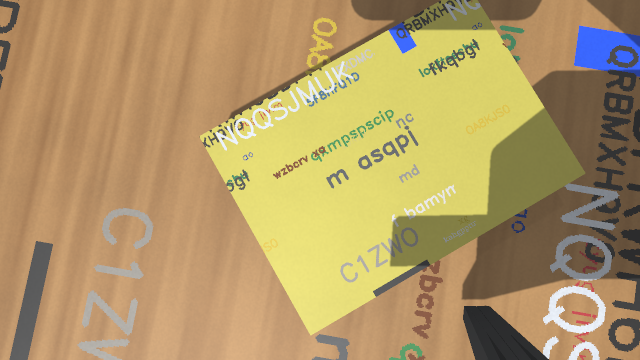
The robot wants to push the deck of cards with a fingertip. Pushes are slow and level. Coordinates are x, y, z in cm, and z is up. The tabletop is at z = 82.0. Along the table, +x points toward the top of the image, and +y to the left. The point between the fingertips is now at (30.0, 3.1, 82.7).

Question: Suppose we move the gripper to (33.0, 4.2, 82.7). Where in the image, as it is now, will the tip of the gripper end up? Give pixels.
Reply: (436, 203)

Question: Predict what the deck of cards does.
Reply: It slides, and turns counterclockwise by about 5° (seen from above).
